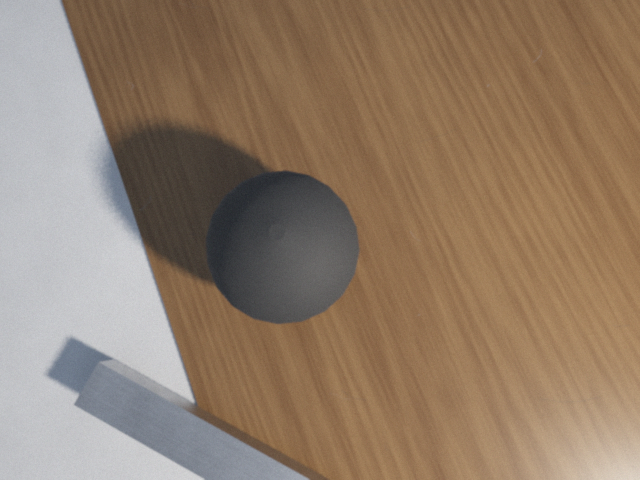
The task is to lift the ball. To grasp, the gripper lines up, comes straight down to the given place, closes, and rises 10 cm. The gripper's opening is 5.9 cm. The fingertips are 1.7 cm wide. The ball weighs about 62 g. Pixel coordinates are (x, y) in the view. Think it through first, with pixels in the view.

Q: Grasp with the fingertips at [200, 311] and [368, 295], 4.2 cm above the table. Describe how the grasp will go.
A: Way in: clear.
The fingers overlap it by 1.2 cm from their tips.
They meet a corner or a slope.
That's too steep for friction to hold.
Answer: It slips out of the fingers as they lift.
